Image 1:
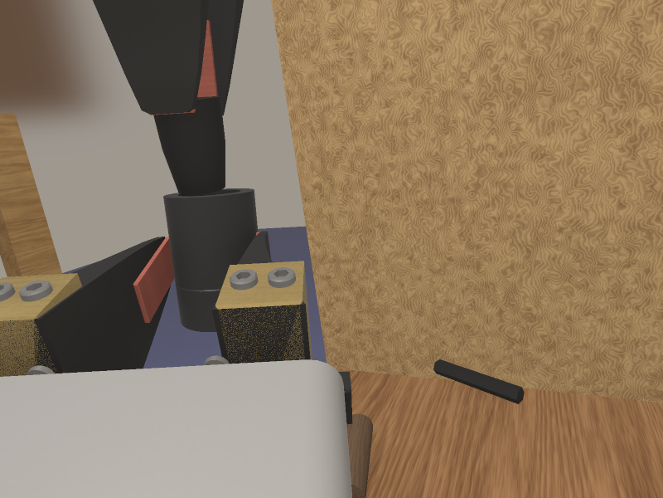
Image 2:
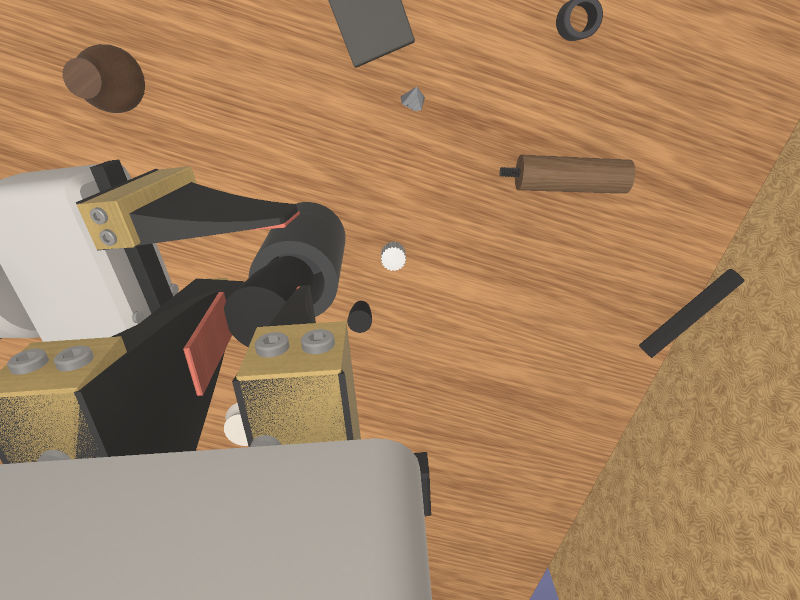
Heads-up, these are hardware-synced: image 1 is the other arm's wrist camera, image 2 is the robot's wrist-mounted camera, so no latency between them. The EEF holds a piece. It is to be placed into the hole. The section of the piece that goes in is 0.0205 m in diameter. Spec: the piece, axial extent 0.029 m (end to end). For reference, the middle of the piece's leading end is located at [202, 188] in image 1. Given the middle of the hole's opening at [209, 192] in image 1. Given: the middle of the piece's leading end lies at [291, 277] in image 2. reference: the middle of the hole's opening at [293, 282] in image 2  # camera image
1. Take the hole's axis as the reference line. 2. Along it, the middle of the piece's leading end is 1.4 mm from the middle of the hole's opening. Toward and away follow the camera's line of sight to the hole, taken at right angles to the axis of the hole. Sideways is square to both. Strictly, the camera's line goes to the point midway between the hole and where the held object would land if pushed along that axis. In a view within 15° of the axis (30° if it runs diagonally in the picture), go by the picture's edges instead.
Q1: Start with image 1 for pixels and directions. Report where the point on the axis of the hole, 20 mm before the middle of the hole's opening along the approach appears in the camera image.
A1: [203, 133]

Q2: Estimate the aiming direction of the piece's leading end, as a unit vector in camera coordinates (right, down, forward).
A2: [0.06, 0.92, 0.38]

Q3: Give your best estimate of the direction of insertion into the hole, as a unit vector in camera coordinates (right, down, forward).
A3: [0.05, 0.97, 0.22]

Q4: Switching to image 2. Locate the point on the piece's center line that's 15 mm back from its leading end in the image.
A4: [276, 297]

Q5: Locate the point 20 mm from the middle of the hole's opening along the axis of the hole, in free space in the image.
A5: [283, 309]

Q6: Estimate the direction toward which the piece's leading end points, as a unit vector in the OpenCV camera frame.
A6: [0.13, -0.46, 0.88]

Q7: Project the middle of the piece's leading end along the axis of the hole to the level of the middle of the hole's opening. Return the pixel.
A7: [292, 275]

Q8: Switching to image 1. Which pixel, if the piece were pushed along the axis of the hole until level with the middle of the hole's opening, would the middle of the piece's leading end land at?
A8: [202, 193]

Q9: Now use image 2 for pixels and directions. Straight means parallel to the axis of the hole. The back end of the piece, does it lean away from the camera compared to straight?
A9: Yes

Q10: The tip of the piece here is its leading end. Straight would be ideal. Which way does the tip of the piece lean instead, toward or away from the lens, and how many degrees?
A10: Toward the lens, 4.0°

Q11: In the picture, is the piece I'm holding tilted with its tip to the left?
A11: No

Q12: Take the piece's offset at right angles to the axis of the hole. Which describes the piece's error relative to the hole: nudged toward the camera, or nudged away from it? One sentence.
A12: It's nudged toward the camera.

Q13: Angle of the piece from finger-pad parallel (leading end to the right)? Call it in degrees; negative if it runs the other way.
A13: 9.3

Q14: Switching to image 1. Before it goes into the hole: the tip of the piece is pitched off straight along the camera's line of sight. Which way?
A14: Away from the lens

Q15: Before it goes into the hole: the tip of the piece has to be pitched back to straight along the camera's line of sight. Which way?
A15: Toward the lens

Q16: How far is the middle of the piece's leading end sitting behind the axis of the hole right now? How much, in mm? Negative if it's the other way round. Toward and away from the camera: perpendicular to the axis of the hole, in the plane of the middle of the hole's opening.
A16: 0.8
